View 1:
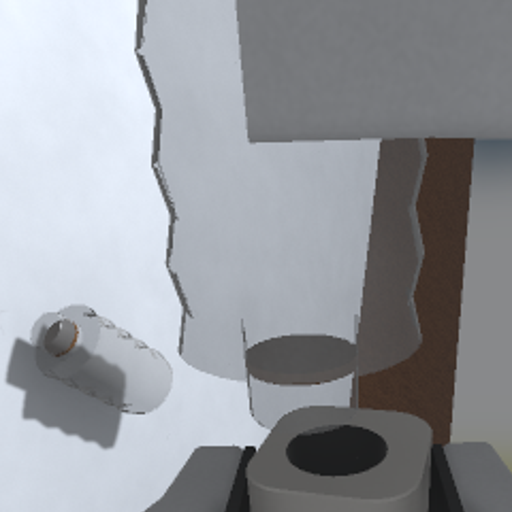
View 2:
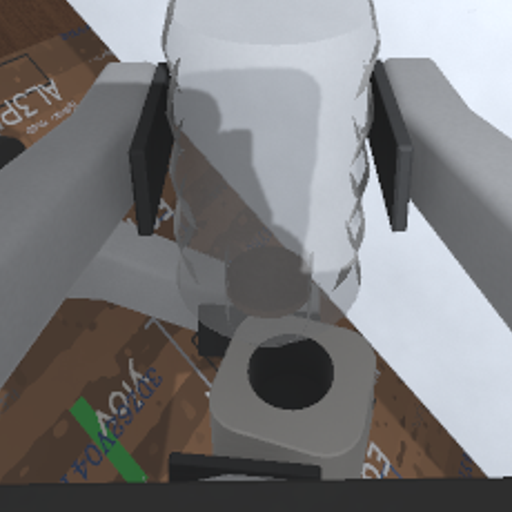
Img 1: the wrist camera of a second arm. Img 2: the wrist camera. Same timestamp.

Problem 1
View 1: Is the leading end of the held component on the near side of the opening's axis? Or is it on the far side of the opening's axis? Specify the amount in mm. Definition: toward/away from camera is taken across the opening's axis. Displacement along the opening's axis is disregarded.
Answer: 4.6 mm to the near side

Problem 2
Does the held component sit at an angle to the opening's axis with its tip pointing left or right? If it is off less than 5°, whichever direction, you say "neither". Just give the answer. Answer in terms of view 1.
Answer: neither

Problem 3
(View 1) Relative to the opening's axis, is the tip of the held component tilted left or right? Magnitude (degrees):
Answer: 0°
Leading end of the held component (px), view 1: x=304, y=410
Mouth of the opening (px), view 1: x=336, y=448
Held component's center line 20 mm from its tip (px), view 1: x=298, y=291
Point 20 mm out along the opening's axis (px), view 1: x=333, y=344
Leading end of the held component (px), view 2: x=268, y=313
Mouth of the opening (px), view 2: x=290, y=369
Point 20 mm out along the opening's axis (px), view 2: x=290, y=298
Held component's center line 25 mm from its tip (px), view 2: x=269, y=219
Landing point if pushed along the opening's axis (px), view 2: x=269, y=348
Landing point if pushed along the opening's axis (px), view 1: x=308, y=463

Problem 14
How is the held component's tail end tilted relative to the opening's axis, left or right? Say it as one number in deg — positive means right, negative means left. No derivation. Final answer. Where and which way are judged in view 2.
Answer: 1

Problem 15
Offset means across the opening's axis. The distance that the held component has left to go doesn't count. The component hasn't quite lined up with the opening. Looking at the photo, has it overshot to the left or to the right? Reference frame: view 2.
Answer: It has overshot to the left.

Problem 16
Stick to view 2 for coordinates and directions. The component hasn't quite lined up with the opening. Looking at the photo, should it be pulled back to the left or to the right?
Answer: It should be pulled back to the right.

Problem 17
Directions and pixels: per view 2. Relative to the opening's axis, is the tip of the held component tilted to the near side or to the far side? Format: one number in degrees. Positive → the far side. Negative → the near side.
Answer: 0
